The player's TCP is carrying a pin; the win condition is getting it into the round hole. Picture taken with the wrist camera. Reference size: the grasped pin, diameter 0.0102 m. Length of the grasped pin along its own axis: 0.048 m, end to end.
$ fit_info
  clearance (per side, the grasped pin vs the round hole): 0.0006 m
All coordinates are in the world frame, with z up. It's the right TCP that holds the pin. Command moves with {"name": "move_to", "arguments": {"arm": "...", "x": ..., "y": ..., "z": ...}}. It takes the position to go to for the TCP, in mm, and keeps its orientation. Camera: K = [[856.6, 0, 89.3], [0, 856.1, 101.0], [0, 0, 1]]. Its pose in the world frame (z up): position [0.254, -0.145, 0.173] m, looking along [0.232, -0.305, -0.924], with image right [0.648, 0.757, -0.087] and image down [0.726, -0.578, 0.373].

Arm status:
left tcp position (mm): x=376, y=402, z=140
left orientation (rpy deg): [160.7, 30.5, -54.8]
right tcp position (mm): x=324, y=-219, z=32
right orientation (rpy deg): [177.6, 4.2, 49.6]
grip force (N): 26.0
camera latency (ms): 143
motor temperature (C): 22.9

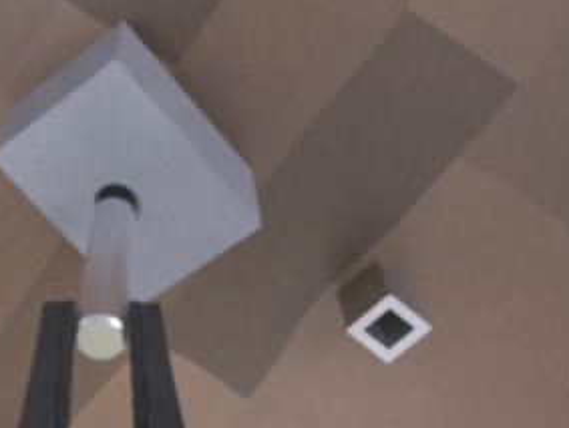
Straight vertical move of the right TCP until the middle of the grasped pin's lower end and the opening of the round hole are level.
{"name": "move_to", "arguments": {"arm": "right", "x": 324, "y": -219, "z": 22}}
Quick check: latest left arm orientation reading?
[160.7, 30.5, -54.8]
